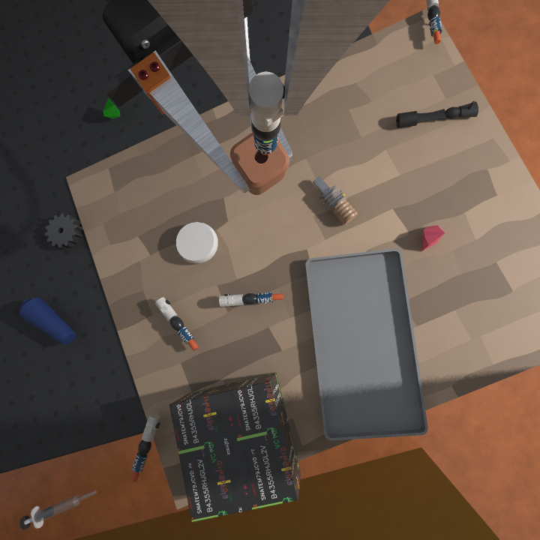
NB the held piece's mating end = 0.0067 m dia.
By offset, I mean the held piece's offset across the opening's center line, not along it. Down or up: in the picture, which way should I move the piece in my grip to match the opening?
down
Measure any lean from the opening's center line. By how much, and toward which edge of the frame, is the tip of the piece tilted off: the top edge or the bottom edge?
2° toward the bottom edge
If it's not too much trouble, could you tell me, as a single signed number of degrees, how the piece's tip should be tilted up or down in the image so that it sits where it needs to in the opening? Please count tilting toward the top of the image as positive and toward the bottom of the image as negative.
+2°
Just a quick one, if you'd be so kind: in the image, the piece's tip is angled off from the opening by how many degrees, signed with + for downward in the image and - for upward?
+2°
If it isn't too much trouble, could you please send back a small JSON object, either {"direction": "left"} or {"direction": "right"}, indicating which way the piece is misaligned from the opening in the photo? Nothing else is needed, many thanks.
{"direction": "right"}
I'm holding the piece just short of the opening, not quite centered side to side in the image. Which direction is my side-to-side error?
Rightward.
